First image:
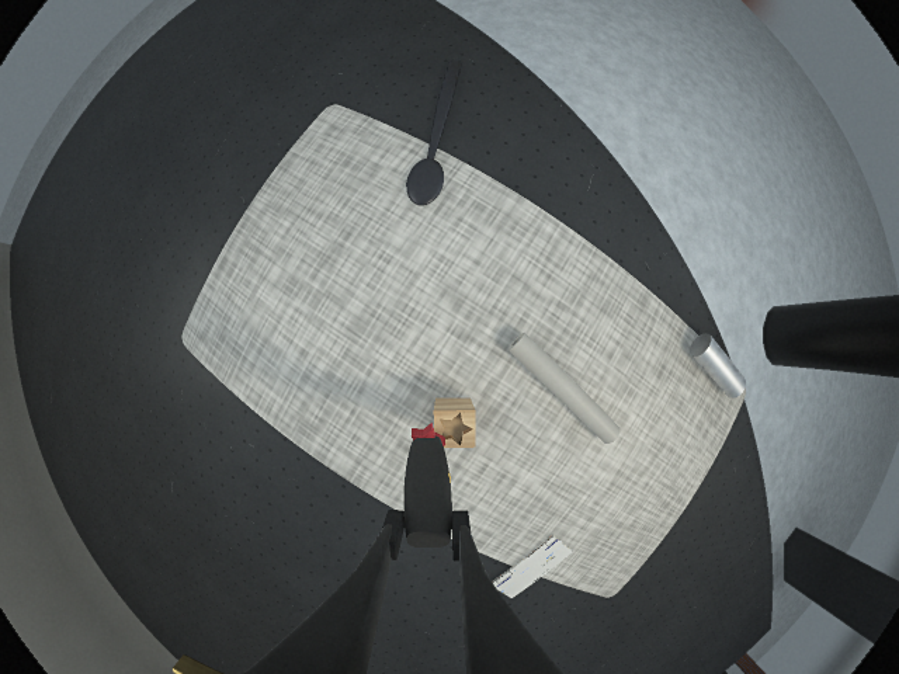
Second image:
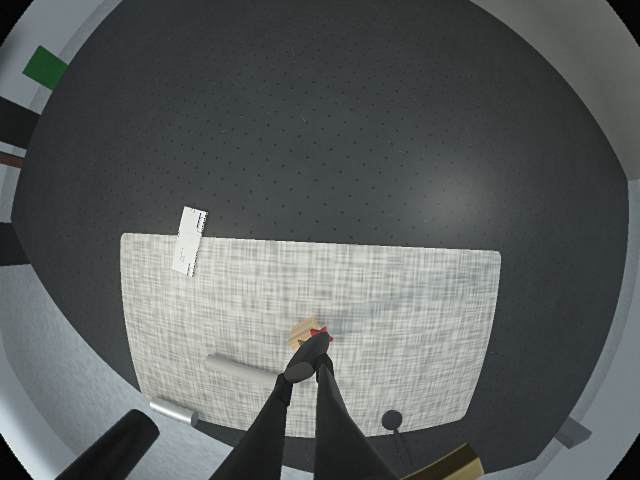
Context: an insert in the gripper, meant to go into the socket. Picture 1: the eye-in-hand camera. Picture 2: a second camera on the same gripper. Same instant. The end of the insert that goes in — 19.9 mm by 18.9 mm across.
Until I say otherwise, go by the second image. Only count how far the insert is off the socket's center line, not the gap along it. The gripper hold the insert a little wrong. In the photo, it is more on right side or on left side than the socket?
Right side
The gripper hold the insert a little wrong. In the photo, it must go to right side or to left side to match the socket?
Left side
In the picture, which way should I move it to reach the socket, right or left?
left
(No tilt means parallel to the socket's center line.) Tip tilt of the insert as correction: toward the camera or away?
As correction, the tip should be tilted 9° toward the camera.
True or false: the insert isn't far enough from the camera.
True
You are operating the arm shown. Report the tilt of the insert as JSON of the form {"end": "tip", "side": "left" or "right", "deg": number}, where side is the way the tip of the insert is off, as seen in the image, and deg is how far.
{"end": "tip", "side": "right", "deg": 9}
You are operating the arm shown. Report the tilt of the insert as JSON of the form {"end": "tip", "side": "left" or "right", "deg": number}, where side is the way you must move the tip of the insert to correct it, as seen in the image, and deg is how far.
{"end": "tip", "side": "left", "deg": 9}
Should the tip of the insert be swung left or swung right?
It should be swung left.
